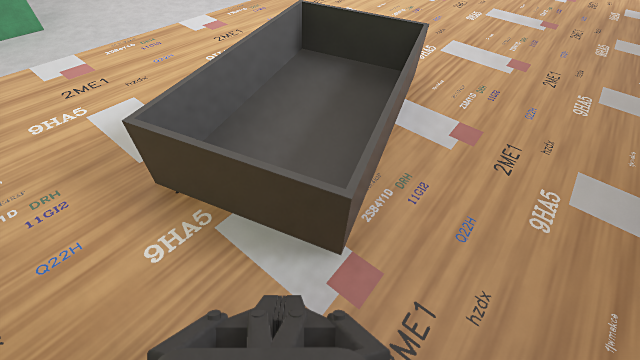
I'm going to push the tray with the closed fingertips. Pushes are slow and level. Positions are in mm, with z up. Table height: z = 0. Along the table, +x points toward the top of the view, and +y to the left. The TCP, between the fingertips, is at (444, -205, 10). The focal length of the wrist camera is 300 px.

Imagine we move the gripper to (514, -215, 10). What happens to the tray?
It slides along with almost no turn.
